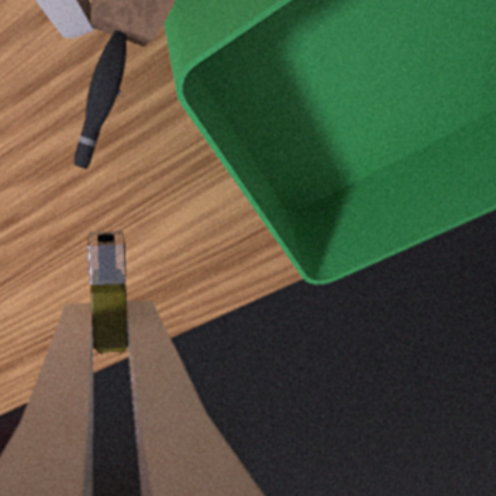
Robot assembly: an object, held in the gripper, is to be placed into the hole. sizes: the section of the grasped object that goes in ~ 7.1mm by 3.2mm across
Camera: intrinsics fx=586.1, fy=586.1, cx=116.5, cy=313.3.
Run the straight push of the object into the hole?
Not yet. Tilt the object's rear end 20 deg left and 3 deg toward the camera, pivoting on its tip. Twist it 3 deg clockwise, as seen from its rear end. Shift the object 4.4 mm right and 1.7 mm toward the camera. Then slide it straight in.
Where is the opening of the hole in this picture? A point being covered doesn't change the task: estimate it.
[106, 237]
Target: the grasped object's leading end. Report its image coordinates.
[80, 166]
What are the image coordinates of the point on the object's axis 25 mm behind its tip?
[120, 33]
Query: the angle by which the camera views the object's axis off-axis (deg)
85 deg
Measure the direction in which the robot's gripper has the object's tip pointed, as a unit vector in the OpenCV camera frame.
[-0.31, 0.90, 0.30]
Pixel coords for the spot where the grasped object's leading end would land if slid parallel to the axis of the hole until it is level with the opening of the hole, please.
[84, 236]
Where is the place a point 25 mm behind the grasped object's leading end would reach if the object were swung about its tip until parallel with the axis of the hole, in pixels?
[72, 24]
